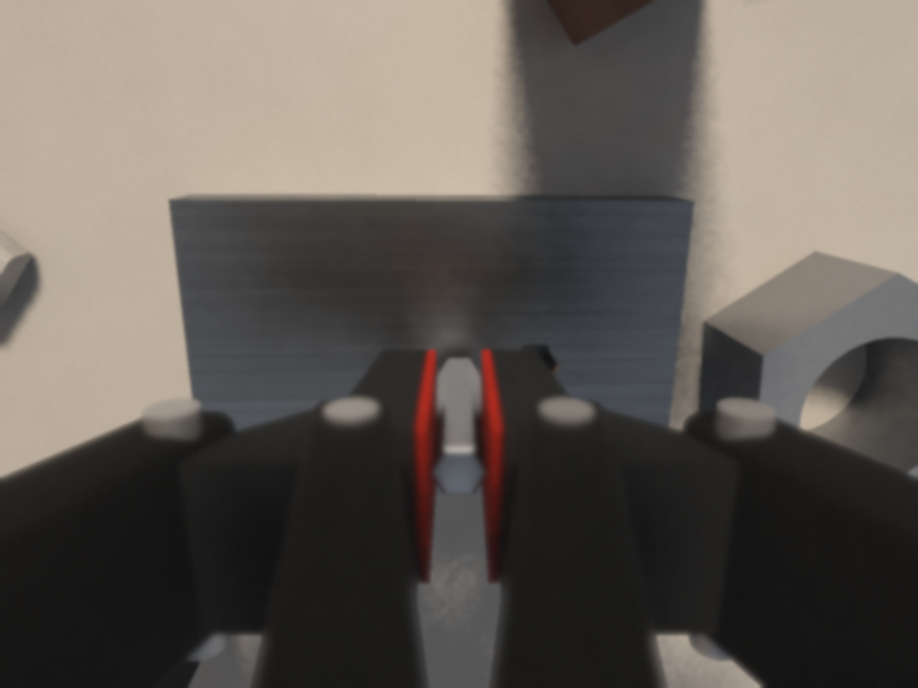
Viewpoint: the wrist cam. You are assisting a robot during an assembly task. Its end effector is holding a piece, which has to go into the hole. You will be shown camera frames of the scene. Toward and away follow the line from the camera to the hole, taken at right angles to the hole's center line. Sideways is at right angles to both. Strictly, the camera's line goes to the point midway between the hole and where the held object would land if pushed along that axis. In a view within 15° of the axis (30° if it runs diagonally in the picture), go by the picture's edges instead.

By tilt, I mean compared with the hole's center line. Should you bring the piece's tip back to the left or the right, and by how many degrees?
The left, 4°
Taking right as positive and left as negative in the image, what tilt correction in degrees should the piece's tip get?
-4°
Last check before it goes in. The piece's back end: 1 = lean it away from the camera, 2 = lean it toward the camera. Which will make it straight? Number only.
1
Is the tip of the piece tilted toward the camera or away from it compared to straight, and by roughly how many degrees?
Away from the camera, 2°
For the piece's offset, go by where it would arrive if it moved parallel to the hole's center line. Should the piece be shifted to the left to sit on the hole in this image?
No
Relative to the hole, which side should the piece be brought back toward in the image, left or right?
Right
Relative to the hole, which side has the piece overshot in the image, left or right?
Left
